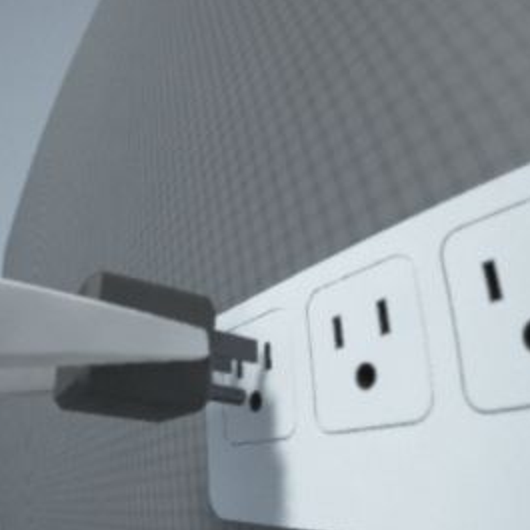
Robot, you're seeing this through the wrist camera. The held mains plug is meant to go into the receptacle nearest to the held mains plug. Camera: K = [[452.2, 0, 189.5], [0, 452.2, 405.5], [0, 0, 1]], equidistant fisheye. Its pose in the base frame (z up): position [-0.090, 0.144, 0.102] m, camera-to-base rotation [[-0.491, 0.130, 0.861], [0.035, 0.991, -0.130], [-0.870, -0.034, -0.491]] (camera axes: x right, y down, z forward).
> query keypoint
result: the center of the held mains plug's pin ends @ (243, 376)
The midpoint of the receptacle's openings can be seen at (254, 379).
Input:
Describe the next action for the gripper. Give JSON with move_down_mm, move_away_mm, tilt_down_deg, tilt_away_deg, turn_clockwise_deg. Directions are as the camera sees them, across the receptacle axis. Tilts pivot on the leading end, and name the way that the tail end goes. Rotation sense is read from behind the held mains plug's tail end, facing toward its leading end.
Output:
{"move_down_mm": 0.7, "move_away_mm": -1.1, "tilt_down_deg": 5, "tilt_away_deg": -4, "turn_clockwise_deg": 0}
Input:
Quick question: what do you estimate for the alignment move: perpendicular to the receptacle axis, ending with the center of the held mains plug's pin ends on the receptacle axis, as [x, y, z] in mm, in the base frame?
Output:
[-0.9, 1.0, 0.0]
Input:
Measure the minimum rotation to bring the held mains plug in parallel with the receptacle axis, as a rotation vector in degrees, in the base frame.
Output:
[-6, -3, 0]
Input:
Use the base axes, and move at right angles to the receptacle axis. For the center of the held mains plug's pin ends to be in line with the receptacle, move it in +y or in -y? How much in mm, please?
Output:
+y, 1.0 mm
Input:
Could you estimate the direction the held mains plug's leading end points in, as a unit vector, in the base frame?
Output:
[-0.05, 0.11, -0.99]
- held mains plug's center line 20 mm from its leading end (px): (175, 362)
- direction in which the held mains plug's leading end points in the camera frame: [0.89, 0.13, 0.43]
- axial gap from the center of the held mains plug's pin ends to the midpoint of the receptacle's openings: 2.9 mm
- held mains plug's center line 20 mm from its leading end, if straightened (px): (177, 370)
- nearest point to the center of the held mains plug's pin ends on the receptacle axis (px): (245, 379)
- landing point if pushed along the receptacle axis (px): (252, 376)
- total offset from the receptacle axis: 1.4 mm
